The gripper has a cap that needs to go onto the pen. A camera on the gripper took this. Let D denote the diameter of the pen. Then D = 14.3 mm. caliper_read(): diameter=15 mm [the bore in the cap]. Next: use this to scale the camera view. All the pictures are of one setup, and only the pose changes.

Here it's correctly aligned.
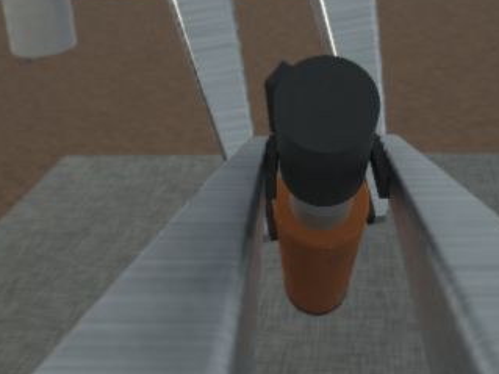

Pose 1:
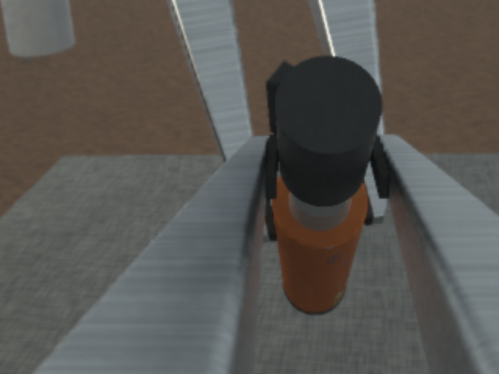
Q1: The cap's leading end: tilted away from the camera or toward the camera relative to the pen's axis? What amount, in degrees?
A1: 0 degrees
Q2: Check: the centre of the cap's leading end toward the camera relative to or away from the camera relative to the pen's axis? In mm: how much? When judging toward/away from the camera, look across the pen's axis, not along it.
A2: toward, 0.2 mm
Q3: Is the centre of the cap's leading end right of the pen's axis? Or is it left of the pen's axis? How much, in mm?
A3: right, 0.1 mm
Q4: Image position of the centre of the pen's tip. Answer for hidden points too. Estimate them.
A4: (320, 179)
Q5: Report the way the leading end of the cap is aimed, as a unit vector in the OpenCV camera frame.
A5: [0.04, 0.47, 0.88]
